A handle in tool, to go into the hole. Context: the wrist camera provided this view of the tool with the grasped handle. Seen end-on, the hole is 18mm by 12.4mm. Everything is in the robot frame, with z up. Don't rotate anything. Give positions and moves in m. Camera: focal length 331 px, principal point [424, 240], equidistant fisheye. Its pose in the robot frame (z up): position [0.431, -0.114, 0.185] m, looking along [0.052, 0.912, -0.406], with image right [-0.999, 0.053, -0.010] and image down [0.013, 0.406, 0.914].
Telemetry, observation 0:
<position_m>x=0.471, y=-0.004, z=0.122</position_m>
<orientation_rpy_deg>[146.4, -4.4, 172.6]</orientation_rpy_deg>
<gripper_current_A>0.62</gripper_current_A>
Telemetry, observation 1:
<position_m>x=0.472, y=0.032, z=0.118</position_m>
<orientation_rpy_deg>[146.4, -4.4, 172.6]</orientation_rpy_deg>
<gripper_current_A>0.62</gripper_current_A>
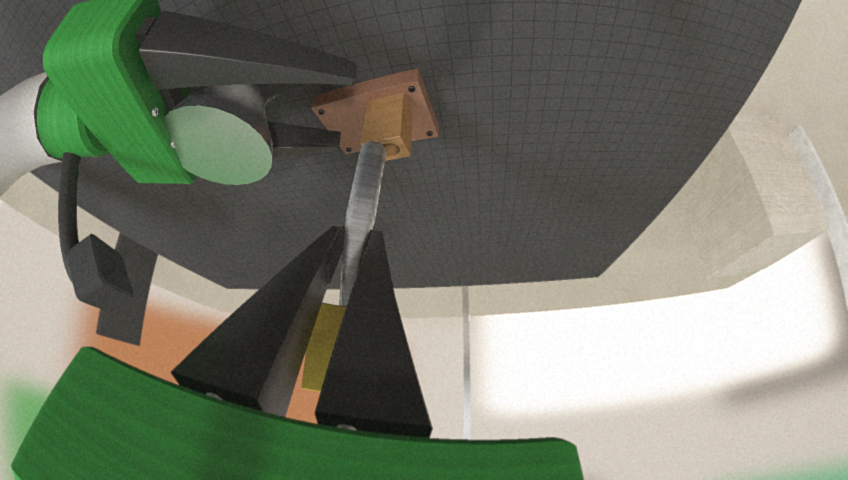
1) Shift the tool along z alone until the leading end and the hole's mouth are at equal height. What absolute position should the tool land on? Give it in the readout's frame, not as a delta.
x=0.472, y=0.032, z=0.113
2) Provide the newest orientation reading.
[146.4, -4.4, 172.6]
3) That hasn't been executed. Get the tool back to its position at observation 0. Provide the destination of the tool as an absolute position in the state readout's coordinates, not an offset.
x=0.471, y=-0.004, z=0.122
